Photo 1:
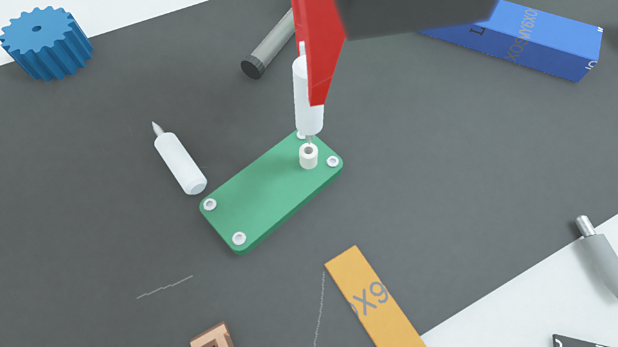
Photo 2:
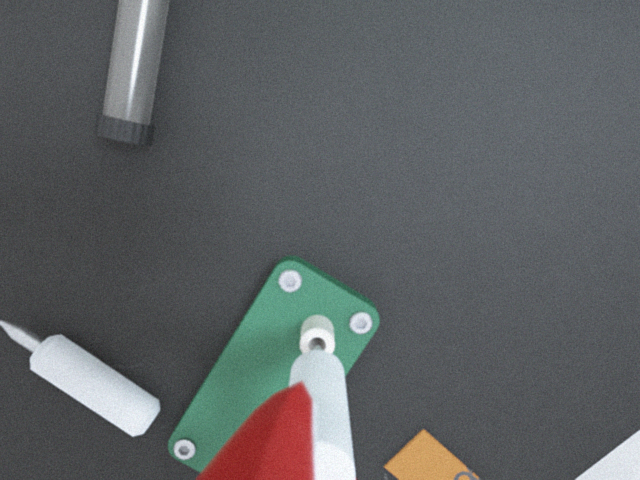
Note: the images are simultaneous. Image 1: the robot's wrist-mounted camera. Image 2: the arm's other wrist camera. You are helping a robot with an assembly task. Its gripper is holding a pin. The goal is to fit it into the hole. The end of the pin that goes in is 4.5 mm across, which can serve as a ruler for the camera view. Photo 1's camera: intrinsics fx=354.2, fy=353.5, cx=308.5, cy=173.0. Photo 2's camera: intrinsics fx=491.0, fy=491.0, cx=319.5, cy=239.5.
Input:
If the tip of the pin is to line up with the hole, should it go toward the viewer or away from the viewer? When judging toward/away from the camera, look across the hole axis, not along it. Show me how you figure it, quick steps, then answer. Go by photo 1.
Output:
Photo 1: tip at (309, 144), hole at (308, 150)
Photo 2: tip at (317, 346), hole at (317, 345)
Let g be the gap along the axis, d the offset away from photo 1's camera, and s the offset to the right in photo 1
s ≈ 0.5 mm
In photo 1 it looks 3.0 mm out along the axis: 0.54 g + 0.84 d = 3.0
In photo 2 it looks 0.2 mm out along the axis: 0.38 g - 0.88 d - 0.26 s = 0.2
Solving: g = 3.7 mm, d = 1.2 mm
Answer: Toward
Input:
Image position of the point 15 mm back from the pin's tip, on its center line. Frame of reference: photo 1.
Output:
(309, 126)
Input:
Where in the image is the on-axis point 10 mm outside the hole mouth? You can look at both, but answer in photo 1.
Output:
(308, 139)
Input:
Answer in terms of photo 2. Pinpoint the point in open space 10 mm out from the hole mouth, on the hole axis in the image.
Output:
(317, 361)
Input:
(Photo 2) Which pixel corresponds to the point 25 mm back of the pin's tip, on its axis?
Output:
(317, 393)
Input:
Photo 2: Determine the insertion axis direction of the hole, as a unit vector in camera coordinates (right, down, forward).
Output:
[0.00, -0.18, 0.98]
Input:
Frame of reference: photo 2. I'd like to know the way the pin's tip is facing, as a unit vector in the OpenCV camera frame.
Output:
[0.00, -0.18, 0.98]
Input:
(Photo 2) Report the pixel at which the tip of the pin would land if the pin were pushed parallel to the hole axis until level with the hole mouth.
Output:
(317, 340)
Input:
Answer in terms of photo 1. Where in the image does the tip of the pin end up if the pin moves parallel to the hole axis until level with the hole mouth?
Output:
(309, 148)
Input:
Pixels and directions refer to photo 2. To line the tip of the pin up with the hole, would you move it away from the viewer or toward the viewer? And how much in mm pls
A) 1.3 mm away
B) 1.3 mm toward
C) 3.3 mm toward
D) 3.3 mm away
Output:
A
